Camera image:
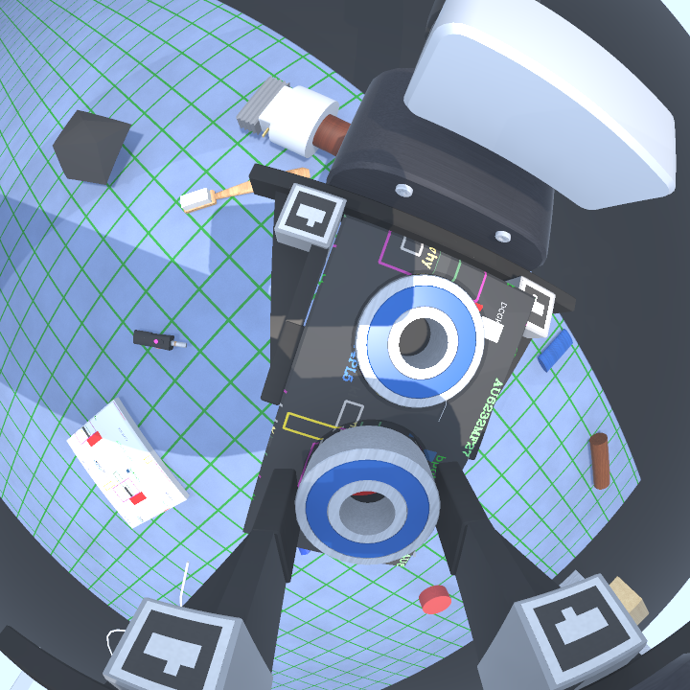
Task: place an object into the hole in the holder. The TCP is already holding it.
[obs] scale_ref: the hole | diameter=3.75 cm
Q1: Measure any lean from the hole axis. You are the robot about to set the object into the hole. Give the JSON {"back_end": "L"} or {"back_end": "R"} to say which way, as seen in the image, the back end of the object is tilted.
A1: {"back_end": "L"}

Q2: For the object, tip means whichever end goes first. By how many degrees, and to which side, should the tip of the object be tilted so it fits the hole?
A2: 6° to the left

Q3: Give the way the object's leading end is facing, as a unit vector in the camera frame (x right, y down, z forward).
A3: [0.07, -0.10, 0.99]

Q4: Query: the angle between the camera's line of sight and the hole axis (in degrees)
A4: 34

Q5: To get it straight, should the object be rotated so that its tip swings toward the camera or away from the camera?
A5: Toward the camera

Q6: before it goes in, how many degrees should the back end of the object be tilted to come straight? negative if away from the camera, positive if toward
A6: -6°

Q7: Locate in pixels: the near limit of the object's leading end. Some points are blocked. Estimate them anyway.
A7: (357, 426)

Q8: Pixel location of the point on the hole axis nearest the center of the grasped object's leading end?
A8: (368, 483)

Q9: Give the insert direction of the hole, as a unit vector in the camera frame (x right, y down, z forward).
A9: [-0.05, -0.19, 0.98]

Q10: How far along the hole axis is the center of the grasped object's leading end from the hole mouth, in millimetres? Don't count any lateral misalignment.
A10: 3.0 mm

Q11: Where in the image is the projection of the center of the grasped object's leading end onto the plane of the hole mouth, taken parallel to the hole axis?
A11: (366, 478)

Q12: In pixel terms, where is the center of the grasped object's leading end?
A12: (368, 483)

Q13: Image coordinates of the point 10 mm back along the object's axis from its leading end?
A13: (367, 501)

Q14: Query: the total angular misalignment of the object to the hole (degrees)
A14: 9
